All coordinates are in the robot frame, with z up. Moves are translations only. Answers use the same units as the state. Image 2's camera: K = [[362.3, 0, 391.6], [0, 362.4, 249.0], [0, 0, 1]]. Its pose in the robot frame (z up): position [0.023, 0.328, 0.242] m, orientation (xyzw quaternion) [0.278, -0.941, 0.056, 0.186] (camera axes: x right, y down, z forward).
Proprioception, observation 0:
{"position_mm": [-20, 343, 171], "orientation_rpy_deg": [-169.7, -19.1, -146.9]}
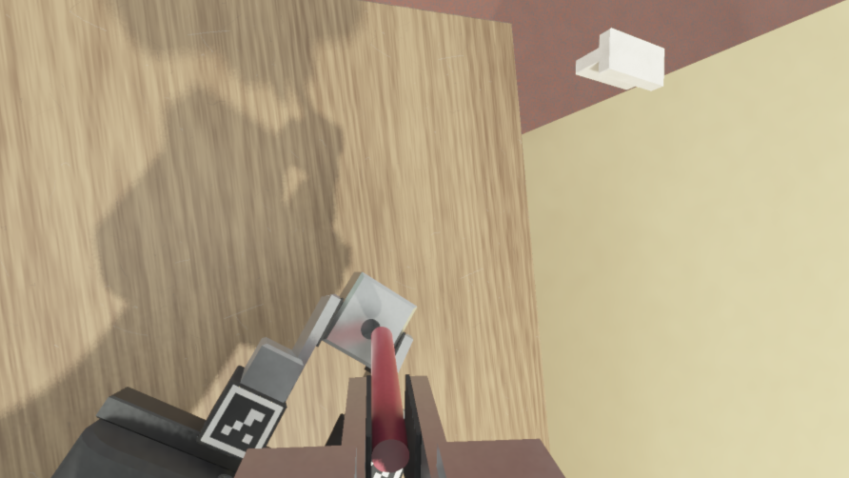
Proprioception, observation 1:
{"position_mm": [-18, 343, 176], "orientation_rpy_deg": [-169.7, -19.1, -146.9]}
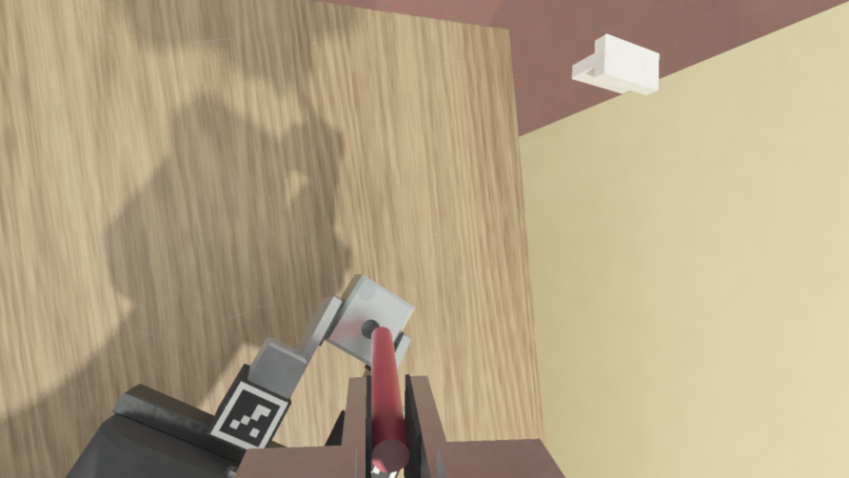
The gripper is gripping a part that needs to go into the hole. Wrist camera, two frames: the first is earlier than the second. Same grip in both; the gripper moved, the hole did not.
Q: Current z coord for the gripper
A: 176 mm

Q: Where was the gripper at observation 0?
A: [-20, 343, 171]

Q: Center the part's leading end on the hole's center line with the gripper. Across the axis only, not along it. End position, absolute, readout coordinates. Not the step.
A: [-18, 343, 176]
